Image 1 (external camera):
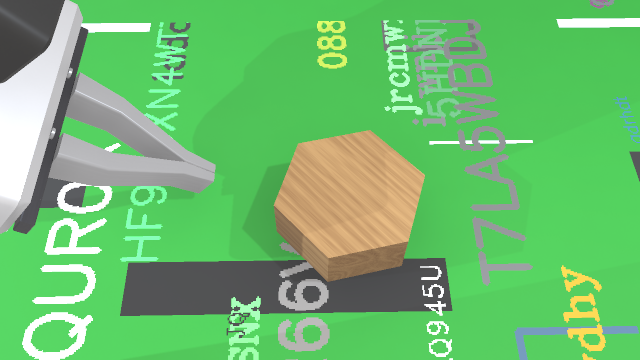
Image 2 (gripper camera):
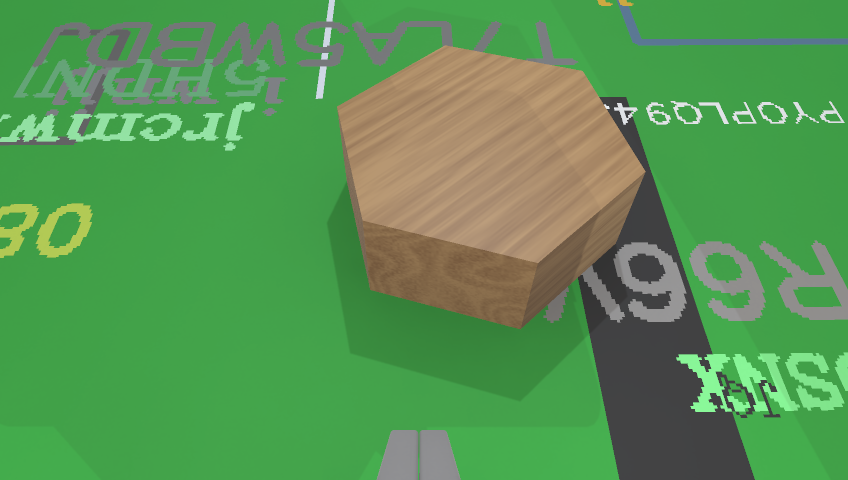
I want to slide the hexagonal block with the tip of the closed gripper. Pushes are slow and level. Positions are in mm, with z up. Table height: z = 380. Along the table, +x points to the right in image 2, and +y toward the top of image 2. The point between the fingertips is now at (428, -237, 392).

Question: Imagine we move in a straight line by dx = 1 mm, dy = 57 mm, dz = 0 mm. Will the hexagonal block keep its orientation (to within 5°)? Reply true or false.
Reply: false

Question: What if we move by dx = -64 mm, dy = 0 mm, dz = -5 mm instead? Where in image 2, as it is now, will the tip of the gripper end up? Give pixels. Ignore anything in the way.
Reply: (86, 475)

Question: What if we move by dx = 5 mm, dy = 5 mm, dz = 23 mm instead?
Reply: (449, 392)
